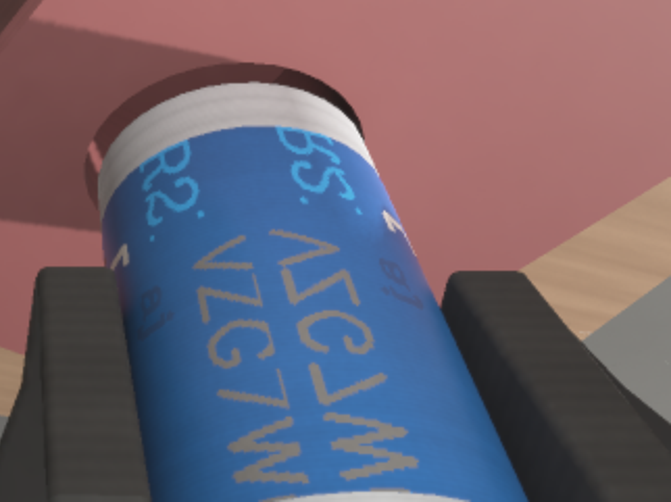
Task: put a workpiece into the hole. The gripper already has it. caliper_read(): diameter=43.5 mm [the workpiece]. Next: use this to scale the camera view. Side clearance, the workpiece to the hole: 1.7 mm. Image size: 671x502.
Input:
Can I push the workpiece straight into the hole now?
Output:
Yes. It's lined up and straight, so guide it straight in.

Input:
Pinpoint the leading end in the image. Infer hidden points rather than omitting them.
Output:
(227, 173)

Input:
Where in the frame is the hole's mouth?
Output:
(222, 167)

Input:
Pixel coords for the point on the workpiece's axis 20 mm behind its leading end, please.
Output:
(253, 274)

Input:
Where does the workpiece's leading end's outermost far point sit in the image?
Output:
(246, 246)

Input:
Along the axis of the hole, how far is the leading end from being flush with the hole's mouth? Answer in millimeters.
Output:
2.4 mm

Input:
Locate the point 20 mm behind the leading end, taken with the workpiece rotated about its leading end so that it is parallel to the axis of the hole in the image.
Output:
(255, 275)

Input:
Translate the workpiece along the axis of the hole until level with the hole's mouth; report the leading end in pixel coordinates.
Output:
(224, 162)
